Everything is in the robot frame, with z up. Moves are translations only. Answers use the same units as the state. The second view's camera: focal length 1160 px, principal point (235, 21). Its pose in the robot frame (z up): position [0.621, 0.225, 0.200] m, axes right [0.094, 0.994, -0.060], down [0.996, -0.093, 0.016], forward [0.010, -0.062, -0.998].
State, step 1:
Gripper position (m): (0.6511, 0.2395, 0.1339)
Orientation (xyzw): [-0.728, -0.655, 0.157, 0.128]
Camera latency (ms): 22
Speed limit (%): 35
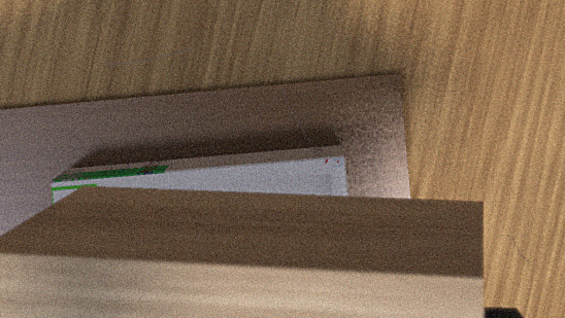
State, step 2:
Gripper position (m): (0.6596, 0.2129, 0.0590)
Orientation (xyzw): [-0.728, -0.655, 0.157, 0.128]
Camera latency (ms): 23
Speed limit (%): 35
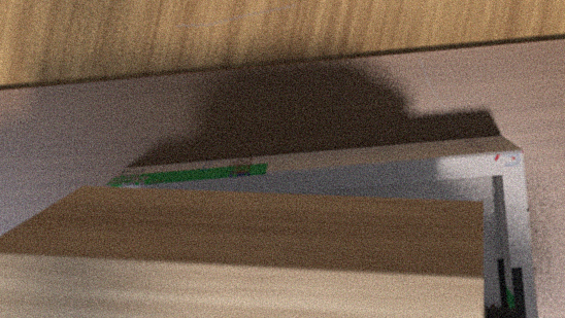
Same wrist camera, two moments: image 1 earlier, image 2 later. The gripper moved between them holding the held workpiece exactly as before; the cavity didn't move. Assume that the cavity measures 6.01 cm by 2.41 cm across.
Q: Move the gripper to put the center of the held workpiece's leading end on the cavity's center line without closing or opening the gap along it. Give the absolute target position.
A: (0.6639, 0.2192, 0.0590)
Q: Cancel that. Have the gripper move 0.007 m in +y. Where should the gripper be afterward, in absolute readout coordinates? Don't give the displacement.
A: (0.6596, 0.2199, 0.0590)
